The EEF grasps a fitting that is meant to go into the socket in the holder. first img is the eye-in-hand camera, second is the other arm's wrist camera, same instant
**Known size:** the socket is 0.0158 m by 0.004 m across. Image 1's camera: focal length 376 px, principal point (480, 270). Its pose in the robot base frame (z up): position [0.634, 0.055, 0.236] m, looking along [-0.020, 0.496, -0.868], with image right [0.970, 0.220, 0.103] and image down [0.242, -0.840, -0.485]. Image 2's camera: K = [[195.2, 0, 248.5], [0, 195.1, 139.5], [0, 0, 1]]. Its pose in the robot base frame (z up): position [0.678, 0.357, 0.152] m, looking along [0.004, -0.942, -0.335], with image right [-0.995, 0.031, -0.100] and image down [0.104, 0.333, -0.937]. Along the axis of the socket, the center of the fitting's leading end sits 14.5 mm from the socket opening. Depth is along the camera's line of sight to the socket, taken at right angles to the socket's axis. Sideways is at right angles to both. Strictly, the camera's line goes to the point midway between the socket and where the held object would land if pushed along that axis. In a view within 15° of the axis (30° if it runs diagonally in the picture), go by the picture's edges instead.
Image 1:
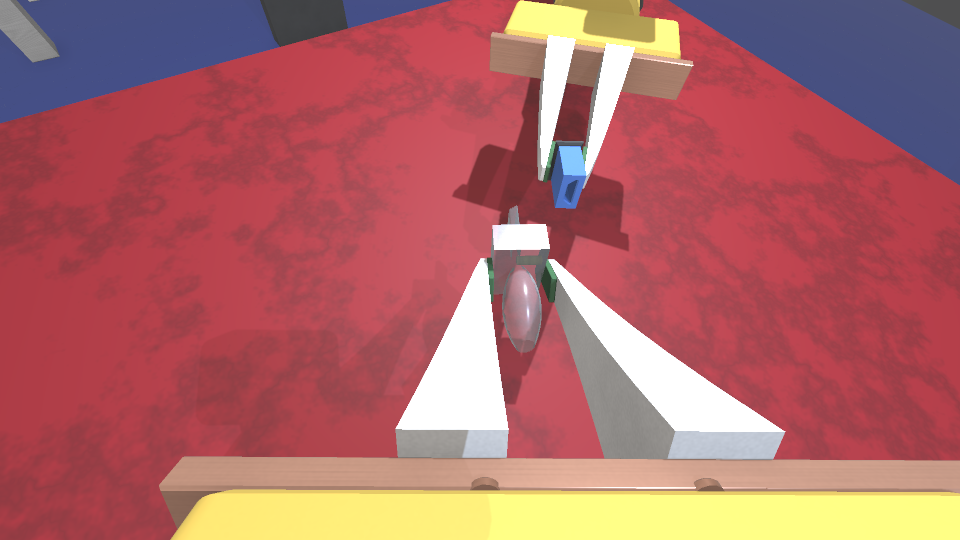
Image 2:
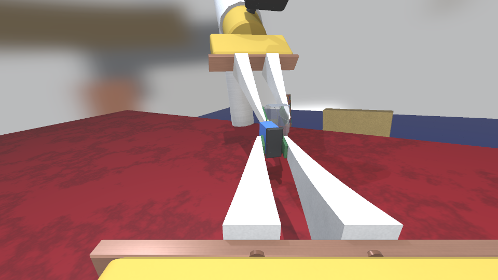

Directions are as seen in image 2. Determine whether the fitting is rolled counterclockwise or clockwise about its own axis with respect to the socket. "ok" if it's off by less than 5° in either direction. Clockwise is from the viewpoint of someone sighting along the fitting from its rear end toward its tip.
ok
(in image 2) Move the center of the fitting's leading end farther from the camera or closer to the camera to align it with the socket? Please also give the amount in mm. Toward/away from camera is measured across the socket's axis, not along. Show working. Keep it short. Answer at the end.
Image 2: tip at (288, 127), socket at (265, 133)
Image 1: tip at (512, 216), socket at (570, 192)
Let g be the gap along the axis, d the offset away from image 2's camera, and s the offset downward in image 2
s ≈ -18.3 mm
In image 2 it looks -11.6 mm out along the axis: 0.46 g - 0.88 d - 0.1 s = -11.6
In image 1 it looks 5.0 mm out along the axis: 0.73 g + 0.26 d + 0.63 s = 5.0
Solving: g = 14.5 mm, d = 22.8 mm
Final answer: 22.8 mm closer
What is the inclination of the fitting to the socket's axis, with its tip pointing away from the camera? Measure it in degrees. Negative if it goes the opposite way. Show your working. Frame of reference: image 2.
Tip at (288, 127)
50 mm back along its center line: (269, 115)
If it were straight, that would be at (270, 115)
The difference has a component of 0.9 px closer to the camera
At about 0.73 px/mm, that's 0.9 / 0.73 = 1.2 mm
Its rear end leans asin(1.2 / 50) = 1° that way, so its tip points farther from the camera
Final answer: 1
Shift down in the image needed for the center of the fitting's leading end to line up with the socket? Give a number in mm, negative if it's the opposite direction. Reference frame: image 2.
18.3
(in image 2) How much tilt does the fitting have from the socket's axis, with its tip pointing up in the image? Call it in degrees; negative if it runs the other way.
1
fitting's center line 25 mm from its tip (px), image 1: (516, 259)
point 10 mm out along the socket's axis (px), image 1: (572, 207)
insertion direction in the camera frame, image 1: [0.00, -0.84, 0.55]
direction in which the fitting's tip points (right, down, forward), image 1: [-0.03, -0.84, 0.54]
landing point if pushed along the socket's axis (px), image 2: (294, 132)
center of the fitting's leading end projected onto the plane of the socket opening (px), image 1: (510, 194)
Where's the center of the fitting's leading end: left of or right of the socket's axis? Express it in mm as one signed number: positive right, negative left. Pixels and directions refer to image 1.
-28.8
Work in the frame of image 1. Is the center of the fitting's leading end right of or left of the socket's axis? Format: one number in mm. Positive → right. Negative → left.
-28.8
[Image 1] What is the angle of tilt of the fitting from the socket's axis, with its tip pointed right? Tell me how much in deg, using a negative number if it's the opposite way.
-2
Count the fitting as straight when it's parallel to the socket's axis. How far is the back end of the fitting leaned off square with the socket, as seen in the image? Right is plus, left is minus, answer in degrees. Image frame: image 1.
2°
